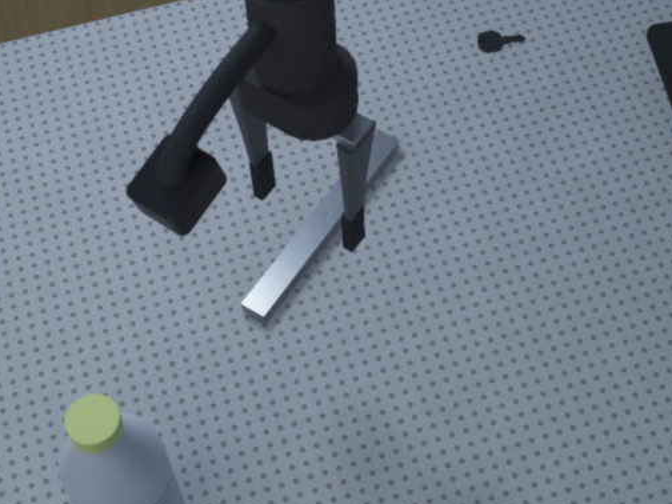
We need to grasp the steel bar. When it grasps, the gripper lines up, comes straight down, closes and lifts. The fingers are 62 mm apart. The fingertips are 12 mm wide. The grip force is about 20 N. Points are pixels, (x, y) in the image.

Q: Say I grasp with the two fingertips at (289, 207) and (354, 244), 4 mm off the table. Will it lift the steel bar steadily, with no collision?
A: Yes
